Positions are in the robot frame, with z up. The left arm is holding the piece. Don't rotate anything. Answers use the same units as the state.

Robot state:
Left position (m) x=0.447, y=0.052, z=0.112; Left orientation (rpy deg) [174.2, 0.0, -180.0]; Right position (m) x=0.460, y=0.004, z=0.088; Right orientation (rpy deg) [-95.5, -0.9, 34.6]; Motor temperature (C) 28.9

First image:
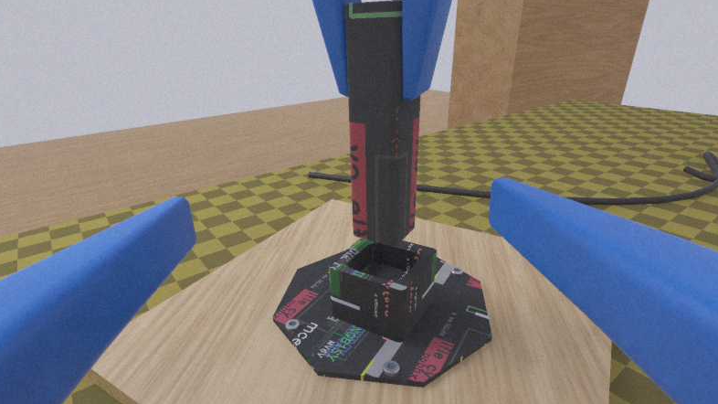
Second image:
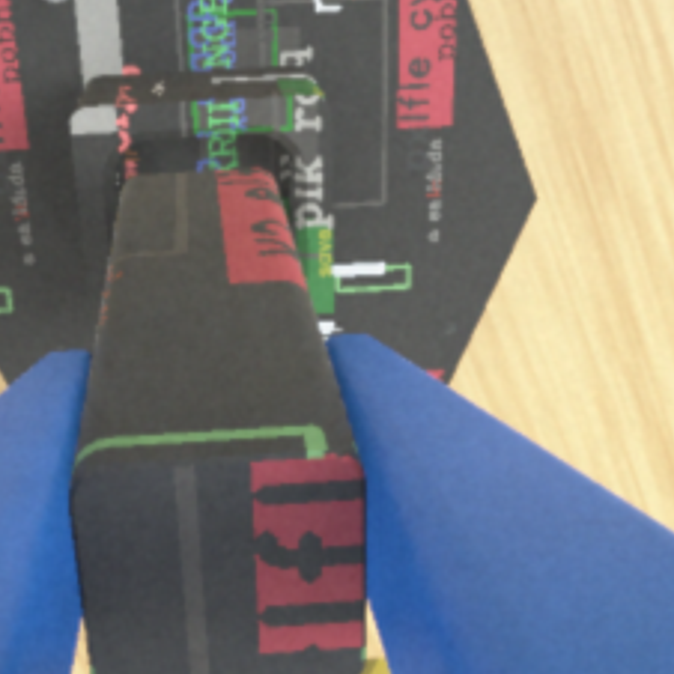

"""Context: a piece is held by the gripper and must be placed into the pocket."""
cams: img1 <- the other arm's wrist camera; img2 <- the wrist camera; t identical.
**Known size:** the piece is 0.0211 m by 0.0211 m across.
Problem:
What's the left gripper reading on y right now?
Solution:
0.052

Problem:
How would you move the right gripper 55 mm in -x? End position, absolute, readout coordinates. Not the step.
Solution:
x=0.405, y=0.004, z=0.088
